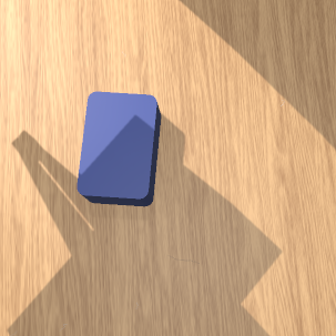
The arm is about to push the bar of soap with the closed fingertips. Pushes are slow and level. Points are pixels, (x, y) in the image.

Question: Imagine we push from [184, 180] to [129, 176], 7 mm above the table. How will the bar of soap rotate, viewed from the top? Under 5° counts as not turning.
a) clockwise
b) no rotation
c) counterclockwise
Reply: a
